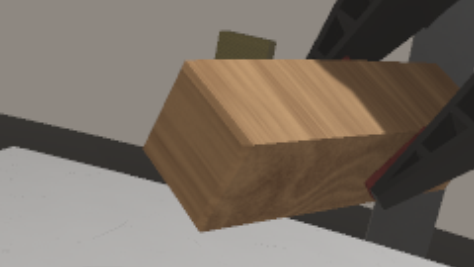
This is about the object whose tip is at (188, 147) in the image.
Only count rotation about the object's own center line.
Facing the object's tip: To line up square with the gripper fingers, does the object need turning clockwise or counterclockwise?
Counterclockwise
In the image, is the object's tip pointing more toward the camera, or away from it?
Toward
